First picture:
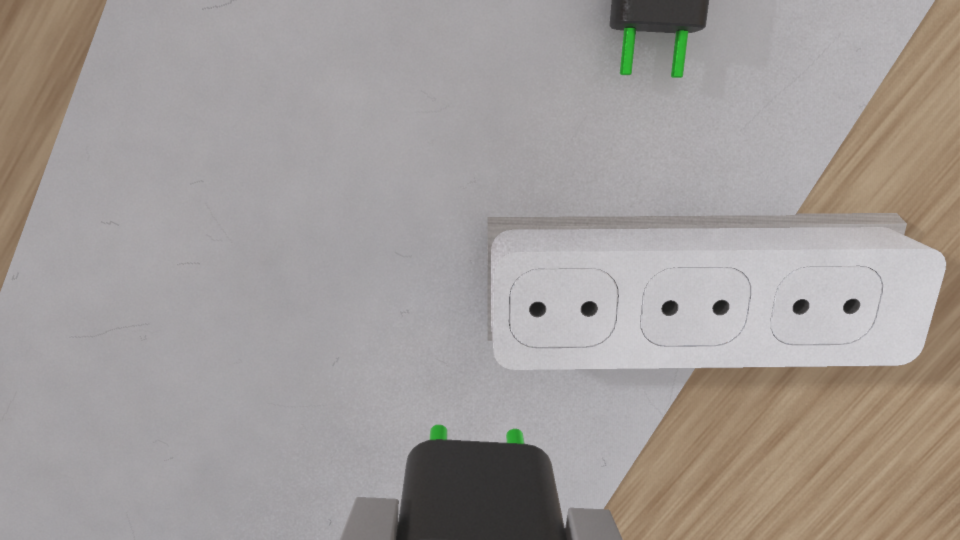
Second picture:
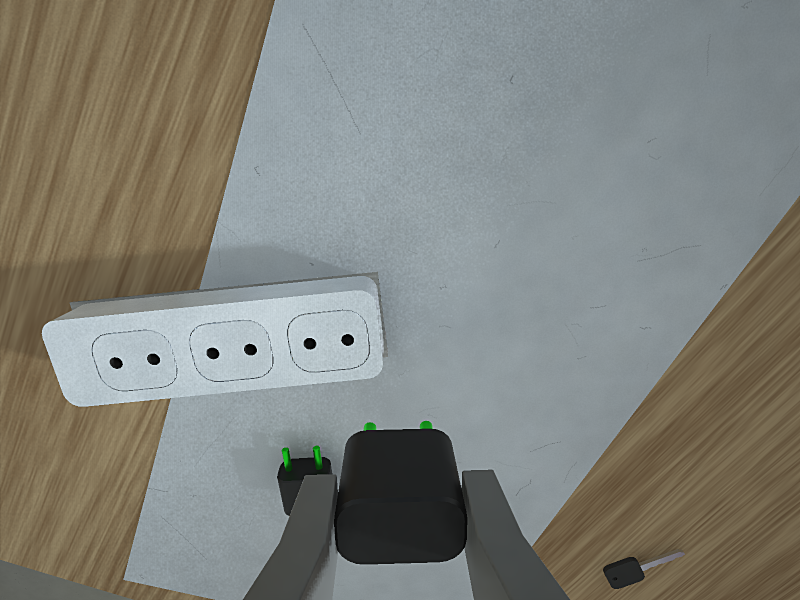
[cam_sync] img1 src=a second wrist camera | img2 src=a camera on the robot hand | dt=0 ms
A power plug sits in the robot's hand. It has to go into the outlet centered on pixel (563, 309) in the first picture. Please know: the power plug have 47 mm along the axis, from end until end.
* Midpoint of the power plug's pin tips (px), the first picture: [476, 432]
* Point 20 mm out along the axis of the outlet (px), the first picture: [572, 333]
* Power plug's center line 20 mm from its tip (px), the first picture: [478, 487]
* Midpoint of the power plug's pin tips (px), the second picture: [398, 426]
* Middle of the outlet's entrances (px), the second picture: [328, 341]
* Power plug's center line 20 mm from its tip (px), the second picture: [399, 463]
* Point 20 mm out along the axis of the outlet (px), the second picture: [323, 359]
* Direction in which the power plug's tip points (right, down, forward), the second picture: [-0.02, -0.30, 0.95]
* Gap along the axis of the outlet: 77.4 mm
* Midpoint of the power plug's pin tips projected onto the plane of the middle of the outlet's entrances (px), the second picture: [395, 338]
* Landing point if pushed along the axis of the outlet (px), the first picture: [472, 306]
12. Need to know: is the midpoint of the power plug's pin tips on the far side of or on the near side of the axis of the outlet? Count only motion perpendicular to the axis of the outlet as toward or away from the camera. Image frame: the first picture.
Near side
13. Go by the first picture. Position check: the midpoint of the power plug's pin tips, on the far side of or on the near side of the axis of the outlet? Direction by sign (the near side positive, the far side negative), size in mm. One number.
+8.1
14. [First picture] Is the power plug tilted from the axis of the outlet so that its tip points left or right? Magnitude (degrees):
0 degrees
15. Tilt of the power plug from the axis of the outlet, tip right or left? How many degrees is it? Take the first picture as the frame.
0 degrees
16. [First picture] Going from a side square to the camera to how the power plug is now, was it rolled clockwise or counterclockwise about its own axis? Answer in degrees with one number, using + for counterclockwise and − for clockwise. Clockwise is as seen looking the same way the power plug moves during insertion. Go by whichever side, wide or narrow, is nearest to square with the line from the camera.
-6
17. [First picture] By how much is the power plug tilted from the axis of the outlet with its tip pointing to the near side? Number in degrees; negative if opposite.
0
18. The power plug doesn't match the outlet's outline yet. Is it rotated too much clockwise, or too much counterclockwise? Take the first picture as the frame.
It's rotated too much clockwise.
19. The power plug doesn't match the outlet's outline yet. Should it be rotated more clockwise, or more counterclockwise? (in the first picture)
It should be rotated more counterclockwise.
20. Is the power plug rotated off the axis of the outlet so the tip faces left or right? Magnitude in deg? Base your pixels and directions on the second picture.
0 degrees
